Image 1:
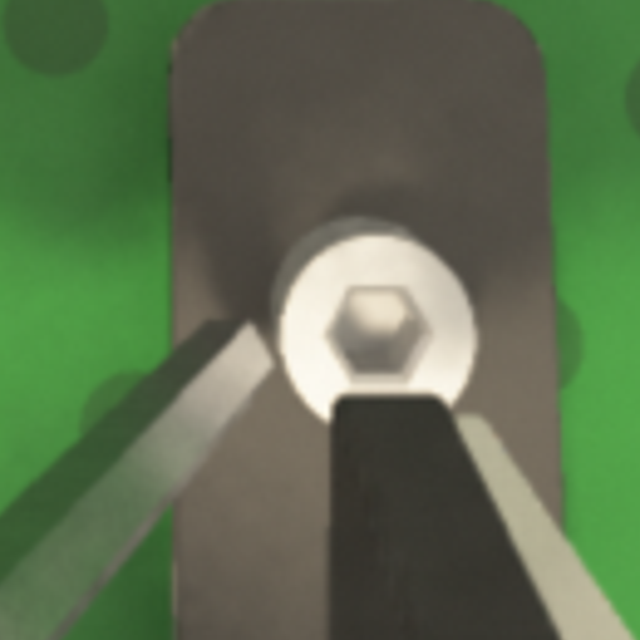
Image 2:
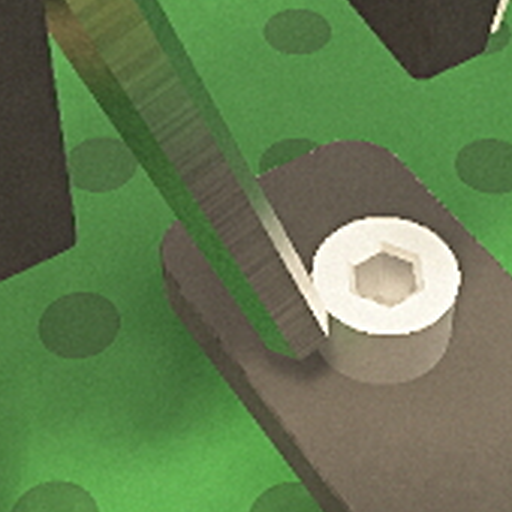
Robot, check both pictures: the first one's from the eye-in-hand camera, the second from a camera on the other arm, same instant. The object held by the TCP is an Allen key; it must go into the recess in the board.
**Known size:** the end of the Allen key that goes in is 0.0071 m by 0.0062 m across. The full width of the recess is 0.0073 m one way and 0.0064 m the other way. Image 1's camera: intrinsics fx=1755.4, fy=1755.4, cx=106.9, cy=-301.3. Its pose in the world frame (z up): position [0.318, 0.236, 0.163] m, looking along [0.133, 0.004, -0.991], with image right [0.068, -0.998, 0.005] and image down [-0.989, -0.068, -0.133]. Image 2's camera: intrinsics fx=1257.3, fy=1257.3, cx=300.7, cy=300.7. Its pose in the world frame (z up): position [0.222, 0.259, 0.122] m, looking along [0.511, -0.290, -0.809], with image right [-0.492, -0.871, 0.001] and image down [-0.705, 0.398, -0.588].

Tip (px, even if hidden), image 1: [230, 359]
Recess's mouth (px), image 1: [378, 335]
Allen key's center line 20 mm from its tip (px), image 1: [162, 432]
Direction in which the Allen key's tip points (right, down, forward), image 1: [0.30, 0.11, 0.95]
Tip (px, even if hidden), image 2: [298, 330]
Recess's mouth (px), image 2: [385, 274]
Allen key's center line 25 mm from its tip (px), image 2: [225, 211]
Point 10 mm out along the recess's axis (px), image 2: [391, 212]
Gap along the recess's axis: 1.1 mm
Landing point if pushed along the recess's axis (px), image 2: [298, 336]
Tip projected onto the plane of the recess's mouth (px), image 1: [229, 356]
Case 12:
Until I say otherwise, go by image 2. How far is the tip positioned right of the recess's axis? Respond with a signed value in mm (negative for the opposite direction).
-8.7
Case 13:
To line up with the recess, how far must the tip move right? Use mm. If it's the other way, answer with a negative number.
8.7
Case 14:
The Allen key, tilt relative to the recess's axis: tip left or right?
Right
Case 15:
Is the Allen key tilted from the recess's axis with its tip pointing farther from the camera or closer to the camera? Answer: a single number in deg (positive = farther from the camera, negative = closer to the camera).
12
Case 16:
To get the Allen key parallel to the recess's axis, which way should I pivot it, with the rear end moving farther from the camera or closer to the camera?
Farther
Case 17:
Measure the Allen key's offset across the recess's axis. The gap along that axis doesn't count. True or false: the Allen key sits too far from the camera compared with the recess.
False
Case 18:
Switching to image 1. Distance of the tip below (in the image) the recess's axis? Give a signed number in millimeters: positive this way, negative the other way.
1.6
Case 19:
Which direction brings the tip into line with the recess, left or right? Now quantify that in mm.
12.0 mm right
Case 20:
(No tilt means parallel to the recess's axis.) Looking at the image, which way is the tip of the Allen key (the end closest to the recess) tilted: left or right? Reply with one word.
right
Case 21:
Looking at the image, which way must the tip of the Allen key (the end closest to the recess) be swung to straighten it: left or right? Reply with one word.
left
